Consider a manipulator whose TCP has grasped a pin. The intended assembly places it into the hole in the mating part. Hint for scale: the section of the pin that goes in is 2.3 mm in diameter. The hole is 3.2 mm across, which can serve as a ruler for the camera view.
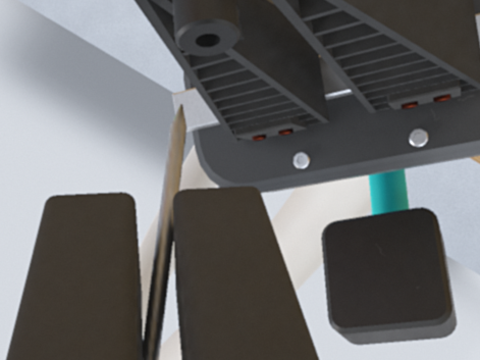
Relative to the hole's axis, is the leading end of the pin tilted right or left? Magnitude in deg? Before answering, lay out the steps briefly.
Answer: Leading end at x=181, y=104
30 mm back along its center line: x=154, y=323
If it were straight, that would be at x=196, y=325
The difference has a component of 41.8 px left
At about 8.1 px/mm, that's 41.8 / 8.1 = 5.2 mm
Its tail end leans asin(5.2 / 30) = 10° that way, so its leading end points right
So: 10 degrees right
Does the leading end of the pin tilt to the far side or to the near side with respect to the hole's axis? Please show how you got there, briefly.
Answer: If it were straight, the pin would be seen about 64° from end-on
It's seen about 62° from end-on
Its tail end leans 64 - 62 = 2° to the near side, so its leading end points to the far side
So: Far side
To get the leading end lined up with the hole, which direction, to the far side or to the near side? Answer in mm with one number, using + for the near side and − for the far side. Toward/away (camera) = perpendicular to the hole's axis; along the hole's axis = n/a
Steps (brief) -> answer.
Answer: Leading end at x=181, y=104, hole at x=207, y=40
Gap along the axis ≈ 4.2 mm
Pushed straight in, it lands at x=179, y=77
Its miss has a component of 34.2 px to the far side
Scale that way ≈ 3.94 px/mm
Offset = 34.2 / 3.94 = 8.7 mm
So: 8.7
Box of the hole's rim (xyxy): [195, 33, 220, 47]
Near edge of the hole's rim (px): x=207, y=33
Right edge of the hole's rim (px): x=220, y=39
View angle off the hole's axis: 58 degrees
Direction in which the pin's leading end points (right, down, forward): [0.10, -0.95, 0.29]
